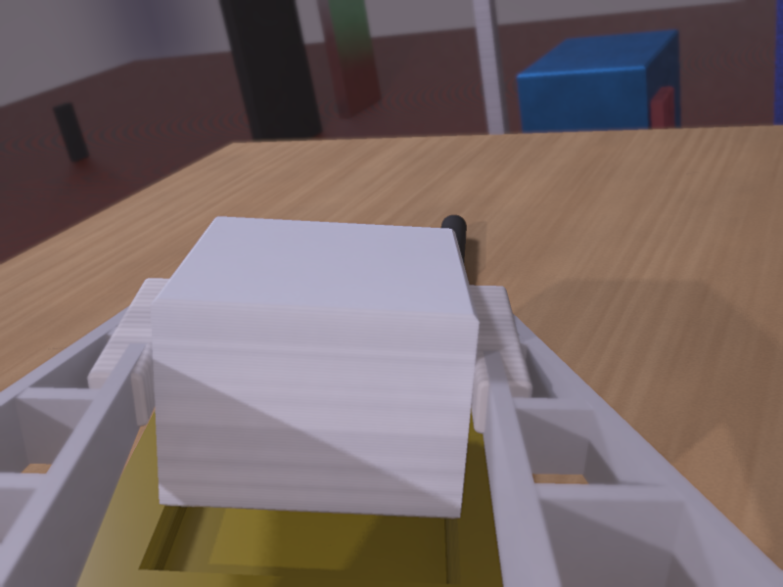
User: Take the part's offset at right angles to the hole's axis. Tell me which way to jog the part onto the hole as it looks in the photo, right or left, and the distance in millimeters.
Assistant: Left, 0.8 millimeters

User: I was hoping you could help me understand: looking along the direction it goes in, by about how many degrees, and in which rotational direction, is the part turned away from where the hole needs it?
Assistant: 2° counterclockwise

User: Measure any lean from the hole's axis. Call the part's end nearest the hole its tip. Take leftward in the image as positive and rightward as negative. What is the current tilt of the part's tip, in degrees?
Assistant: 2°

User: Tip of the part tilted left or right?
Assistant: Left

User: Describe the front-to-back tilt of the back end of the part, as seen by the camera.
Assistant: Leaning away from the camera

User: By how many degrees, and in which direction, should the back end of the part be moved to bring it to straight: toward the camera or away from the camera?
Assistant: 5°, toward the camera

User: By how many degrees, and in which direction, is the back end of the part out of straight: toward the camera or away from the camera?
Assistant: 5°, away from the camera

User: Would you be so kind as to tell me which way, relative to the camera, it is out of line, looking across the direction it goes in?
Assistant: Toward the camera

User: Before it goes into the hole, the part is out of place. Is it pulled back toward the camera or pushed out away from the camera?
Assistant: Pulled back

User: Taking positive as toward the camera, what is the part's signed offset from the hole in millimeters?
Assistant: +2.1 mm
